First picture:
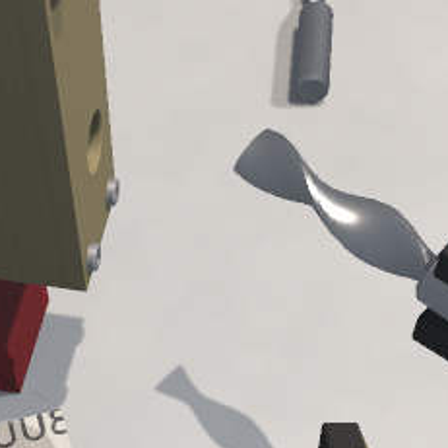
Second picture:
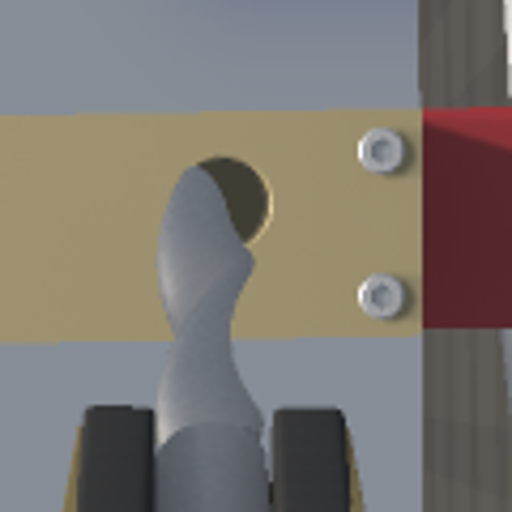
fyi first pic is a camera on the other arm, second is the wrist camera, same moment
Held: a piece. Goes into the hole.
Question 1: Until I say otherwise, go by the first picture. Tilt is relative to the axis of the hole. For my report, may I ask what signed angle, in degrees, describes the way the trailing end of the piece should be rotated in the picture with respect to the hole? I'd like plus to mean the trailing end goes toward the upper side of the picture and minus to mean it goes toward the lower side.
+23°
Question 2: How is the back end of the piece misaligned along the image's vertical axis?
Tilted down
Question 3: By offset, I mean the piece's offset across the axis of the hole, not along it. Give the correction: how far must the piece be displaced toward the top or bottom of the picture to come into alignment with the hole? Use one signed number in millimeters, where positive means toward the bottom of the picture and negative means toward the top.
+2.2 mm
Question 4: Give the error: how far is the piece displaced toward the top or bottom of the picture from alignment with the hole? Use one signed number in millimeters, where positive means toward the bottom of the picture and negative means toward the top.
-2.2 mm
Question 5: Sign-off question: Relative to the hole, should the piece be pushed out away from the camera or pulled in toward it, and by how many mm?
Out away from the camera, 2.0 mm
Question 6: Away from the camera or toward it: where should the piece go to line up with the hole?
Away from it
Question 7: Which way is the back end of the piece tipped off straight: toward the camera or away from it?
The back end is tipped toward the camera.
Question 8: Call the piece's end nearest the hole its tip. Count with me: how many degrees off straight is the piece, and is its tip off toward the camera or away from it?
25 degrees, away from the camera.
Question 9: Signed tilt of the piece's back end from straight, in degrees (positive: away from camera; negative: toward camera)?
-25°
